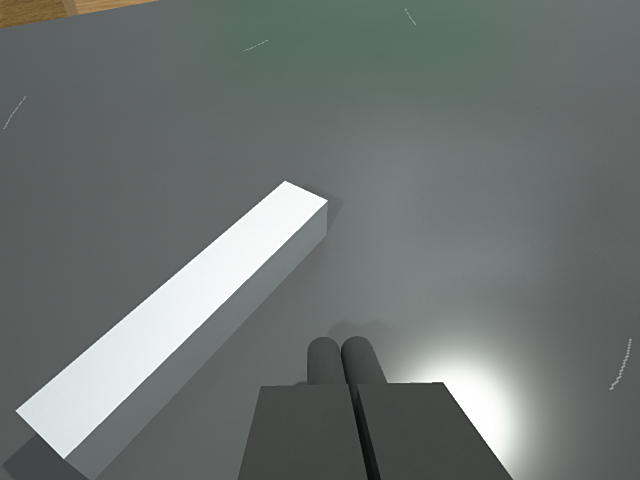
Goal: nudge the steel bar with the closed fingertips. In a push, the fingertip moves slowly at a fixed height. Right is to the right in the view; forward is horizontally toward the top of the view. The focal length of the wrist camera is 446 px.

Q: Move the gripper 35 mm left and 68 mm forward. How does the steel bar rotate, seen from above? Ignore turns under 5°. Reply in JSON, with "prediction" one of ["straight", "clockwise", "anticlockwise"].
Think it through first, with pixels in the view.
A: The push goes from [340, 367] to [257, 229].
In the view, it goes mostly up.
The center of mass is at [207, 302].
The push's line passes right of the center of mass.
Pushing up, right of the center of mass, turns it counterclockwise.
Answer: {"prediction": "anticlockwise"}

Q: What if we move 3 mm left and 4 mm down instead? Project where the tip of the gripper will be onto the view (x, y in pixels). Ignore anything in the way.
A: [332, 373]

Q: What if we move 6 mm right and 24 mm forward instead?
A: [352, 310]

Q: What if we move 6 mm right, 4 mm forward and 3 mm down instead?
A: [356, 361]

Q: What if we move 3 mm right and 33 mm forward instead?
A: [344, 291]

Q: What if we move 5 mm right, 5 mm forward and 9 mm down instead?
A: [351, 367]
